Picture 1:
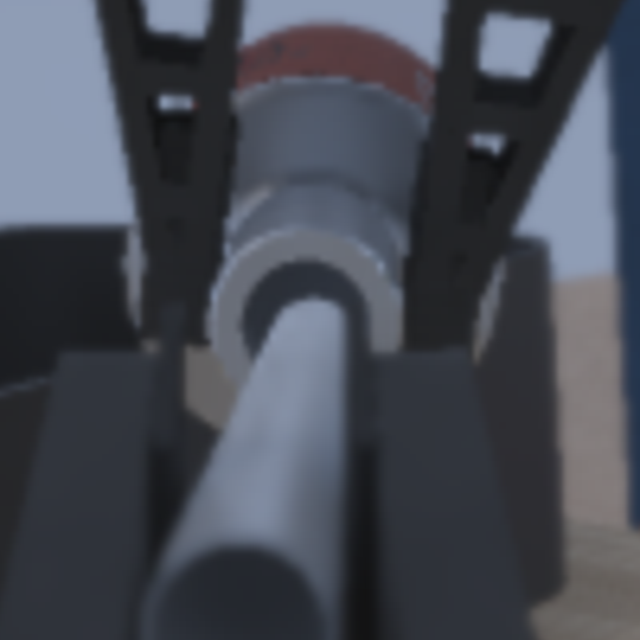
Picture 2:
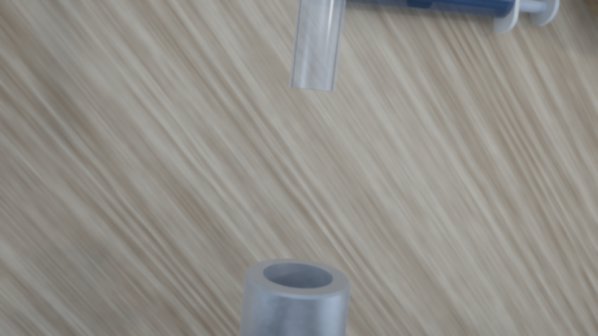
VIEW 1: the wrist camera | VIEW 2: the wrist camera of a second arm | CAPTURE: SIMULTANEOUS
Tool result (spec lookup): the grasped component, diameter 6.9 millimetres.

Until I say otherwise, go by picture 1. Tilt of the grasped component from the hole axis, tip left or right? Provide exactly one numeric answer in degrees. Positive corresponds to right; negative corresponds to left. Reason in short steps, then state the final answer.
Tip at [313, 342]
50 mm back along its center line: [299, 398]
If it were straight, that would be at [298, 477]
The difference has a component of 0.9 px right
At about 15.6 px/mm, that's 0.9 / 15.6 = 0.1 mm
Its tail end leans asin(0.1 / 50) = 0° that way
Final answer: 0
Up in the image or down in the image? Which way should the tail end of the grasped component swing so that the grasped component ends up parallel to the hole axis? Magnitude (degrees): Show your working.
Tip at [313, 342]
50 mm back along its center line: [299, 398]
If it were straight, that would be at [298, 477]
The difference has a component of 78.3 px up in the image
At about 15.73 px/mm, that's 78.3 / 15.73 = 5.0 mm
Its tail end leans asin(5.0 / 50) = 6° that way, so its tip points down in the image
Final answer: down, 6 deg
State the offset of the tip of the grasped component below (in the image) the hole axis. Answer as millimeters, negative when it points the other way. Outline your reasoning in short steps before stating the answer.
Tip at [313, 342], hole at [306, 324]
Gap along the axis ≈ 29.8 mm
Pushed straight in, it lands at [319, 285]
Its miss has a component of 39.6 px up in the image
Scale that way ≈ 11.27 px/mm
Offset = 39.6 / 11.27 = 3.5 mm
Final answer: -3.5
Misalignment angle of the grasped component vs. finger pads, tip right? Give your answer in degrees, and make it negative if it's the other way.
2
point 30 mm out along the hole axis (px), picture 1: [297, 387]
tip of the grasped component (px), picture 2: [311, 89]
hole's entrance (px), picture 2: [297, 274]
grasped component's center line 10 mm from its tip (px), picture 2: [319, 19]
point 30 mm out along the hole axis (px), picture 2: [315, 91]
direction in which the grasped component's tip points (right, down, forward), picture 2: [-0.11, 0.98, 0.18]
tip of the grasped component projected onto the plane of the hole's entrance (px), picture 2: [293, 282]
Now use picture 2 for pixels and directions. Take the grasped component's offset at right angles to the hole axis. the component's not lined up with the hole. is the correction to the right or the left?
to the right
